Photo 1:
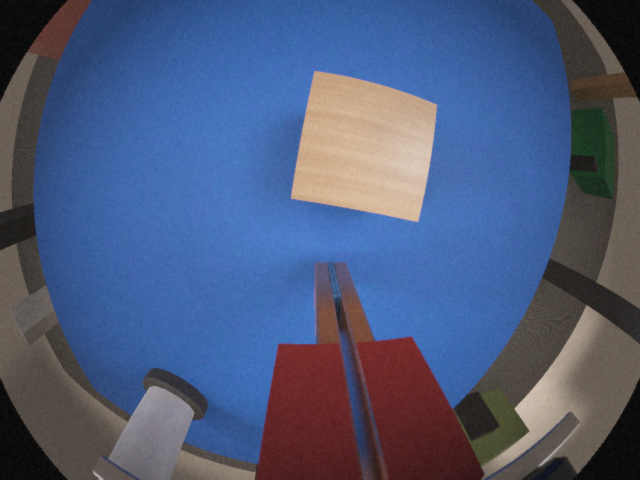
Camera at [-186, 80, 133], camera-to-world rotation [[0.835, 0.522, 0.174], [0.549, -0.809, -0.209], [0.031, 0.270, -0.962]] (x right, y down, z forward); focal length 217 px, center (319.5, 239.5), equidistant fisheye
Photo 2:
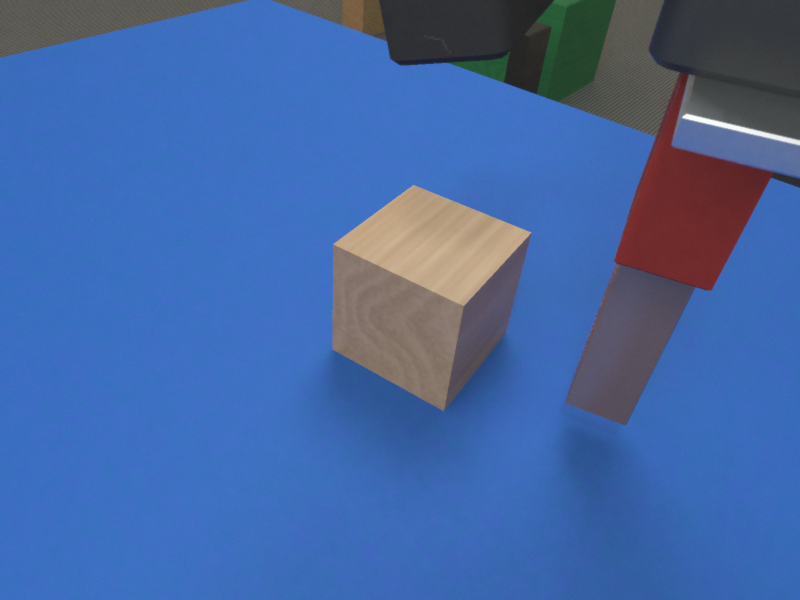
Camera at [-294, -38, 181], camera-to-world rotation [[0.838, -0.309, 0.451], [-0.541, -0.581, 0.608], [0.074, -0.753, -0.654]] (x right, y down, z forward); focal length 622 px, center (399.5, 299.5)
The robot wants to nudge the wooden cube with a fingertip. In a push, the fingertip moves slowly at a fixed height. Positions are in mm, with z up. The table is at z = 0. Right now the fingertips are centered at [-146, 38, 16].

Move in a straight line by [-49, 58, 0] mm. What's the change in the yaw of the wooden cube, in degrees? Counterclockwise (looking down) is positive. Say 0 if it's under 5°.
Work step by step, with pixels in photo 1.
The push goes from [329, 278] to [314, 147].
In photo 1, it goes mostly up.
The center of mass is at [357, 152]. Projected to the push's height, it's at [353, 154].
The push's line passes left of the center of mass.
Pushing up, left of the center of mass, turns it clockwise.
Answer: -40

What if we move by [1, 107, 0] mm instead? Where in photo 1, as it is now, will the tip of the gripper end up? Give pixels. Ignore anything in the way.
[430, 132]
